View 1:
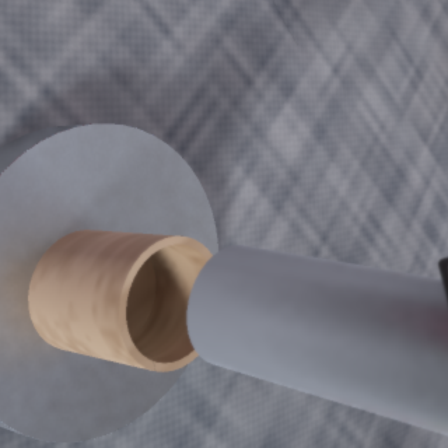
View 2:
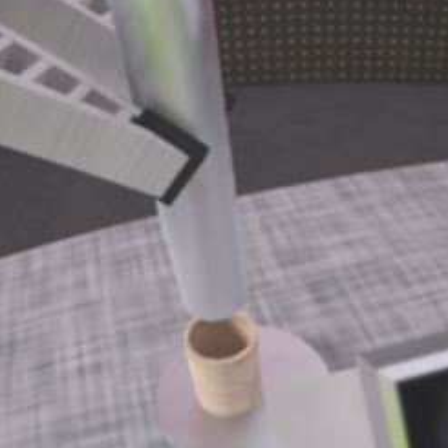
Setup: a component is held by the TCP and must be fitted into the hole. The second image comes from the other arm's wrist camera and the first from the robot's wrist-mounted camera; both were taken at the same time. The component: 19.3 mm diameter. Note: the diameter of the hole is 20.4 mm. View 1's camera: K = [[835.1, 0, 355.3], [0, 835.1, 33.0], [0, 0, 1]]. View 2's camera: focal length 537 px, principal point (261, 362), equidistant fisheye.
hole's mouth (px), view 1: (173, 302)
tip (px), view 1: (231, 304)
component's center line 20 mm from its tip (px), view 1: (323, 325)
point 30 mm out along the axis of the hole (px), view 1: (295, 320)
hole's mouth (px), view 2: (220, 334)
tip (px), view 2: (215, 294)
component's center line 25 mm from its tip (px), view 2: (202, 231)
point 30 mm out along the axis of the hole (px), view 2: (208, 261)
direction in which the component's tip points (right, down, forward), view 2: [0.07, 0.57, 0.82]
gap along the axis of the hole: 16 mm
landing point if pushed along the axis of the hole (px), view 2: (221, 331)
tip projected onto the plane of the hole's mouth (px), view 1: (171, 295)
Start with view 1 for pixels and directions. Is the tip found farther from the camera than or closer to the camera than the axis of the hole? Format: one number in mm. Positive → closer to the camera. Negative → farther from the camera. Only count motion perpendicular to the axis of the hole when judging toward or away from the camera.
1
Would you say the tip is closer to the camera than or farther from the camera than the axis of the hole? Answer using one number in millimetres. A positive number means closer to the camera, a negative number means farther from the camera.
1
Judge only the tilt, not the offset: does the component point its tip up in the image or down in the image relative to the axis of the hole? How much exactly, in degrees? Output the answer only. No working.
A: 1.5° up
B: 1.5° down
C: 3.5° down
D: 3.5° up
D
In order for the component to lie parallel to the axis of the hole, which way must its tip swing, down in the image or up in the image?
down
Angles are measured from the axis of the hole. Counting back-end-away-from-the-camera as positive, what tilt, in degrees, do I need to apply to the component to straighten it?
-2.4 degrees
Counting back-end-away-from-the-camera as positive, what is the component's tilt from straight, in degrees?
2.4 degrees
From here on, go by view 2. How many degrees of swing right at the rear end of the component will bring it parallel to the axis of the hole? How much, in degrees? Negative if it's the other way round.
1.5
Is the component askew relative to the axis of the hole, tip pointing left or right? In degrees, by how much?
1.5° right
